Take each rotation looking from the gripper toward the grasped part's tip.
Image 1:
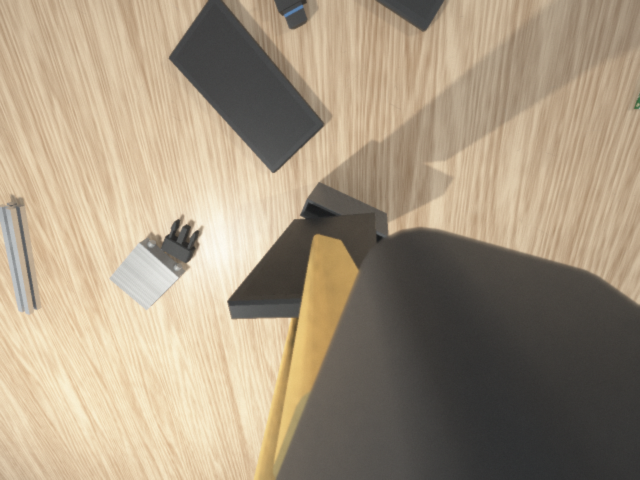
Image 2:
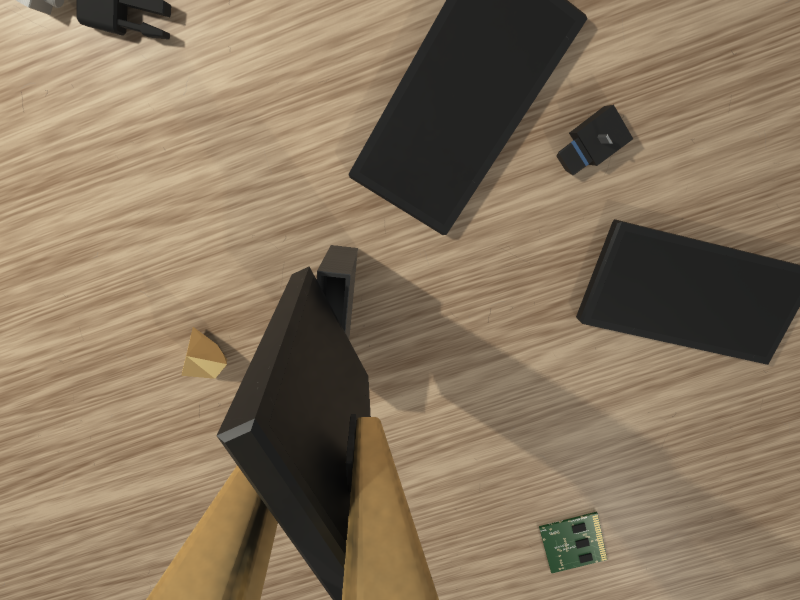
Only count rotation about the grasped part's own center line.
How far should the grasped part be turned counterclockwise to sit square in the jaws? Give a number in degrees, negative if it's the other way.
-24
